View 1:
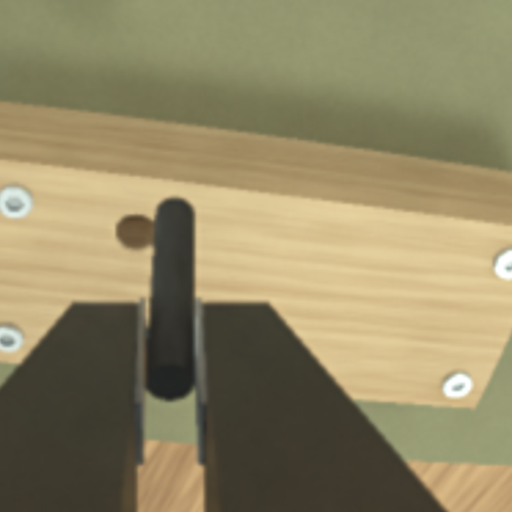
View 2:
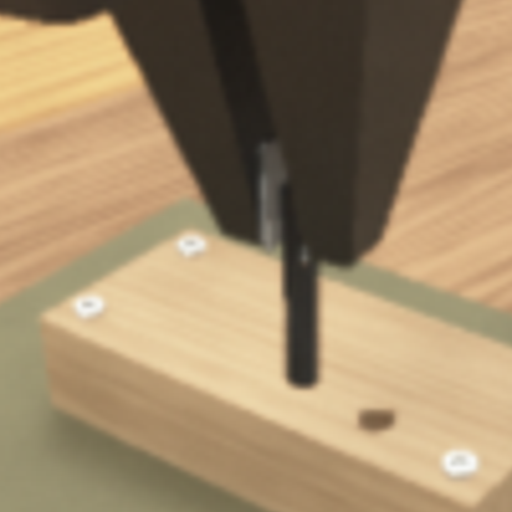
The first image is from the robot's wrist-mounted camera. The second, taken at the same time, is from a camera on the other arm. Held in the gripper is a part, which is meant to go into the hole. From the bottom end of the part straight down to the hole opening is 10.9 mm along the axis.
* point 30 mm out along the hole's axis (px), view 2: (371, 225)

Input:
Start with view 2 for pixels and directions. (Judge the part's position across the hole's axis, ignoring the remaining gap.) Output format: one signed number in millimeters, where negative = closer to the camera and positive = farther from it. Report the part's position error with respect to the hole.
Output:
-5.9

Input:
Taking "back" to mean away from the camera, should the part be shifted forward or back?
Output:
back
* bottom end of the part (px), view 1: (175, 214)
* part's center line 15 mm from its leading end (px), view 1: (172, 293)
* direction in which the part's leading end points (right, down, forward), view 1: [0.02, -0.55, 0.84]
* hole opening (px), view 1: (136, 233)
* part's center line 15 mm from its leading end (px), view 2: (300, 280)
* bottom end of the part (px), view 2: (303, 379)

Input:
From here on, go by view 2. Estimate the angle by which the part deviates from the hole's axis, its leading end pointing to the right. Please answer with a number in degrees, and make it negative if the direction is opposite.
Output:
-1
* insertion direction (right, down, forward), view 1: [0.00, -0.55, 0.84]
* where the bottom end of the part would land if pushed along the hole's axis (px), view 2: (306, 447)
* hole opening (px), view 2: (375, 419)
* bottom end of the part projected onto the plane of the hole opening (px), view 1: (174, 167)
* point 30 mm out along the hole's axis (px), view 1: (127, 392)

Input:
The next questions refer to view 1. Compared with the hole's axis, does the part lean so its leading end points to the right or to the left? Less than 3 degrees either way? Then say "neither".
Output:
neither
